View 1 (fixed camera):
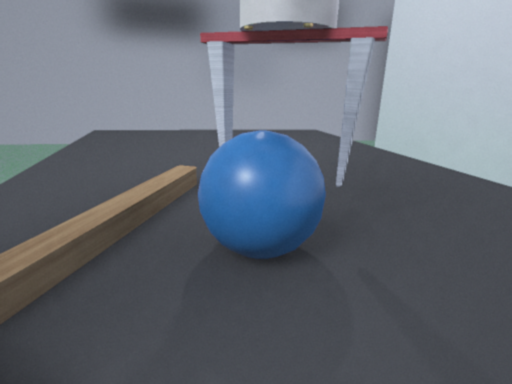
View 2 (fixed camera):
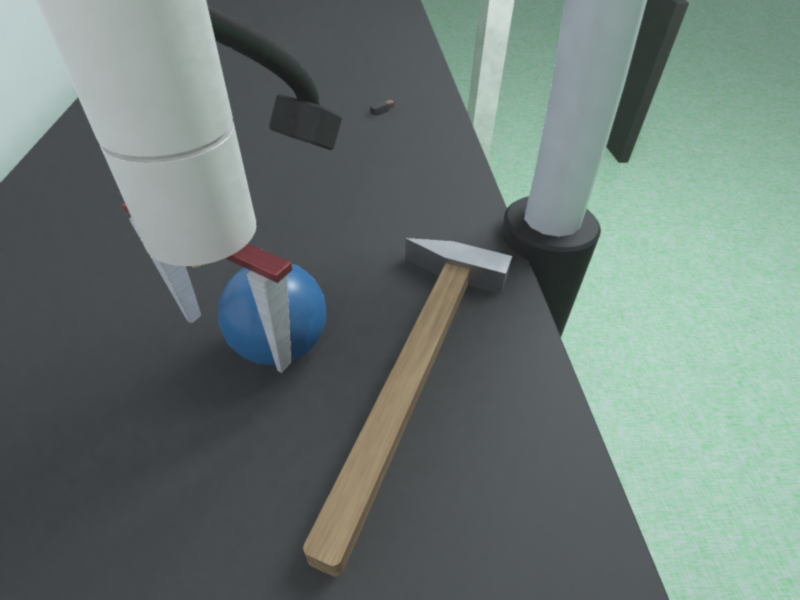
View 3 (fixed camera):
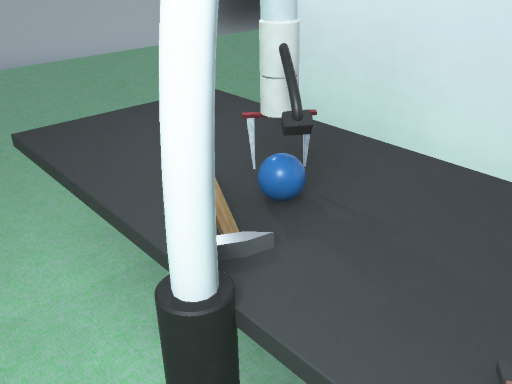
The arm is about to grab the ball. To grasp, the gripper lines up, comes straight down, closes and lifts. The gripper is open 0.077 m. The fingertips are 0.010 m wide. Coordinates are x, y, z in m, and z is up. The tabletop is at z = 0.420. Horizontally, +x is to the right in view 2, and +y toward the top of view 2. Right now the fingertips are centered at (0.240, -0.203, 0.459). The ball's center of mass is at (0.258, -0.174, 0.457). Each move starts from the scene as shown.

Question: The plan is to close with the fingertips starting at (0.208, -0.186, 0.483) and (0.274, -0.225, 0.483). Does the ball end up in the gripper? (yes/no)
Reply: no

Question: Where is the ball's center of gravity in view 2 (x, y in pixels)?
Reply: (273, 312)

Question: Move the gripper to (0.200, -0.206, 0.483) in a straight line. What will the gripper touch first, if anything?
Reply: Nothing

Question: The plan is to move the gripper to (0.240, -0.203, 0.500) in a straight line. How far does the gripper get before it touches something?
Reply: All the way

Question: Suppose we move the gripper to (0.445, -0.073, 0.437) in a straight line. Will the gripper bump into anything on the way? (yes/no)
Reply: yes

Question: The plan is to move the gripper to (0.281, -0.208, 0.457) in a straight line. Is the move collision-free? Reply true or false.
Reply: false
